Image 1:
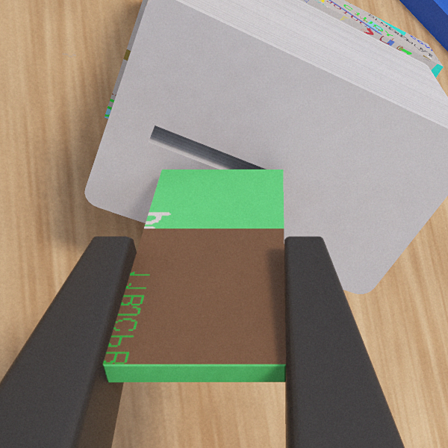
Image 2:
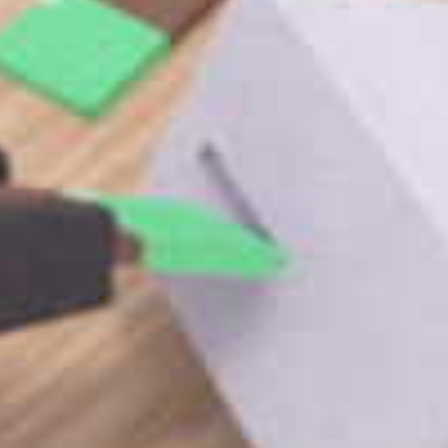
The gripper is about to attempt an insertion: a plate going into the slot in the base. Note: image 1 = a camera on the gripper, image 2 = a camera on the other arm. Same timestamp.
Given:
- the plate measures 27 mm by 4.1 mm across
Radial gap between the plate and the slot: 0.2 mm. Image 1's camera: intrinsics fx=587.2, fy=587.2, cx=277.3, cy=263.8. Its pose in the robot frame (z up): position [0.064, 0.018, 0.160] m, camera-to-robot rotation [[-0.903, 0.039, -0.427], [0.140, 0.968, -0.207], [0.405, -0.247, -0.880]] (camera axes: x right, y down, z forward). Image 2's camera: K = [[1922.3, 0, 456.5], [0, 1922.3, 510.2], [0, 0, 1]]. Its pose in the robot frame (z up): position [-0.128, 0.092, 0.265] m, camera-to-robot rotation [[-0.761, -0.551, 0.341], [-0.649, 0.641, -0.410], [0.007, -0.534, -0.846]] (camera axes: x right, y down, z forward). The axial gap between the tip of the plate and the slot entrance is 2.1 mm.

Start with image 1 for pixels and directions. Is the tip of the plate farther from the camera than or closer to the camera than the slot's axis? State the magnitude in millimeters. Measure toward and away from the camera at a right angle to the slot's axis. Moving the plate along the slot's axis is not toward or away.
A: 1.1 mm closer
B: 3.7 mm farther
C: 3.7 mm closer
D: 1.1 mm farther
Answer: B
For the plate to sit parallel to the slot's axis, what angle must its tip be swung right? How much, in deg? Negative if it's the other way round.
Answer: -3.4
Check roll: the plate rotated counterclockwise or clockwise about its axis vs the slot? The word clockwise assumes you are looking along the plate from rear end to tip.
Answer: Counterclockwise
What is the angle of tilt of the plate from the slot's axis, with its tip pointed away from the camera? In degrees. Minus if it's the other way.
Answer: 1.3
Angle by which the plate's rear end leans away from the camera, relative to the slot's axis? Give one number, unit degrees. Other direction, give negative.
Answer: -1.3
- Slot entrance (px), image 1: [210, 156]
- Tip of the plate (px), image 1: [223, 176]
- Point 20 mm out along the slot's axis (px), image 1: [207, 208]
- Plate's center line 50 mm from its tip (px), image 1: [200, 338]
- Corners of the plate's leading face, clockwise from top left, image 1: [162, 168], [283, 168], [283, 184], [164, 184]
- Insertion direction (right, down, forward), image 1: [-0.06, -0.65, 0.76]
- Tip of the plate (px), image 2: [233, 239]
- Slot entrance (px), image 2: [239, 209]
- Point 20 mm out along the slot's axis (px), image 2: [126, 203]
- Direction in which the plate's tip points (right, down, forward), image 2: [0.77, -0.02, 0.64]
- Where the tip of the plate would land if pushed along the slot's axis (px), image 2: [244, 239]
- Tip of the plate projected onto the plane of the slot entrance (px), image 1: [223, 171]
